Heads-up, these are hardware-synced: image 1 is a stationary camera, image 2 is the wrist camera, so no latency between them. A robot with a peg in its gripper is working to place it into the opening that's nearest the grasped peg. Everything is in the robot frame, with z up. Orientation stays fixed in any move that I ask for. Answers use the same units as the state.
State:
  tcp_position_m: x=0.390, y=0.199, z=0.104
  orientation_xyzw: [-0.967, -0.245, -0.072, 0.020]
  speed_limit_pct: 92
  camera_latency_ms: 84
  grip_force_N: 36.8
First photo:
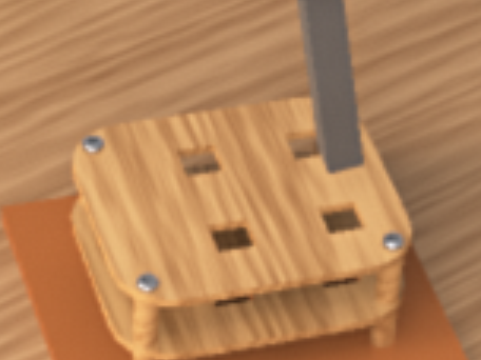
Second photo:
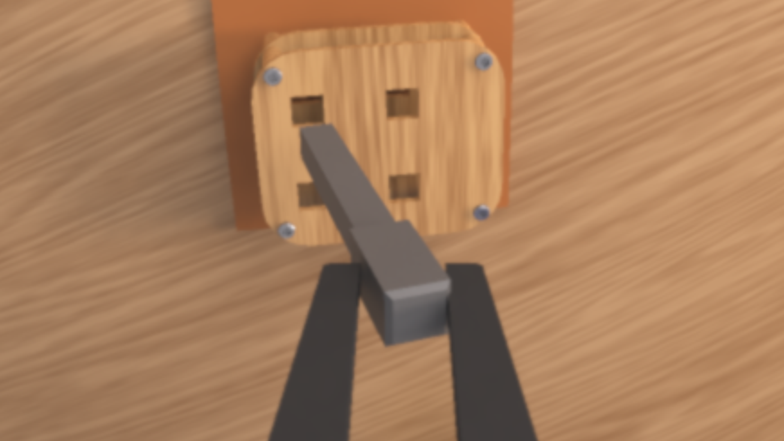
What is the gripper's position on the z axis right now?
0.104
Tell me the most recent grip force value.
36.8 N
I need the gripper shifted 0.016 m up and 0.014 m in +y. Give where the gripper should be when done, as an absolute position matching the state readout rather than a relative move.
x=0.390, y=0.213, z=0.120
